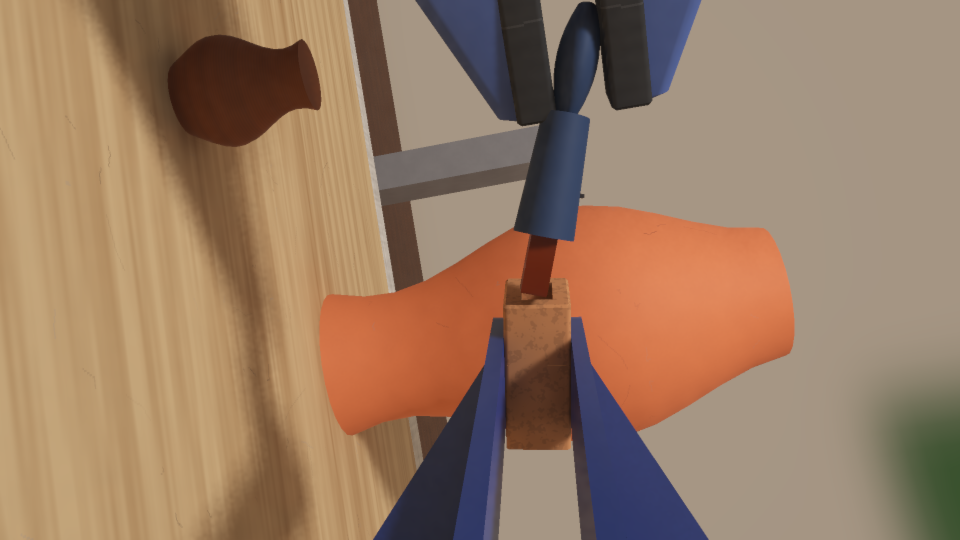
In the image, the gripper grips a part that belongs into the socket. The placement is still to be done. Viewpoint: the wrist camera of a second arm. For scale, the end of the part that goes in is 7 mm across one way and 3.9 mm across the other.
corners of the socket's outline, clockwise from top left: (521, 282), (551, 282), (553, 299), (520, 299)
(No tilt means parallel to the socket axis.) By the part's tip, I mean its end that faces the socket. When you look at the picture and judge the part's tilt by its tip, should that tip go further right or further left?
The tip should go further right.
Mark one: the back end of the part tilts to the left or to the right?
right
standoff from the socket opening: 1.3 mm
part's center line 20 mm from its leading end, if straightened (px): (530, 159)
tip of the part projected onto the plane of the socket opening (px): (532, 301)
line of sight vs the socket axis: 71°
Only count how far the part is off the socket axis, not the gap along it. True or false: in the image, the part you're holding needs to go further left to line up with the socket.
False
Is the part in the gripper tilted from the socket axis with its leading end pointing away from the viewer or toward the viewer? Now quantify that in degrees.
14° toward
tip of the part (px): (532, 292)
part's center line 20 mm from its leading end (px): (557, 160)
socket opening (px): (536, 290)
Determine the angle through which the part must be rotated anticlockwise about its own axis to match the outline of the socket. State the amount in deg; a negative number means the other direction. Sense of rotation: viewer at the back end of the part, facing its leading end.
-1
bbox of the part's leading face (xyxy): [519, 288, 546, 297]
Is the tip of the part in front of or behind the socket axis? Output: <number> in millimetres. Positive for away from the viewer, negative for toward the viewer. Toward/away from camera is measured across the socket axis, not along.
-4.6
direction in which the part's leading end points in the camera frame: [-0.18, 0.98, 0.08]
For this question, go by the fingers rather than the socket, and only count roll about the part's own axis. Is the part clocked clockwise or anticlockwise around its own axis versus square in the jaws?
anticlockwise
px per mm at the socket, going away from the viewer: 2.1
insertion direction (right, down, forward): [0.03, 0.95, 0.31]
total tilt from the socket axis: 18°
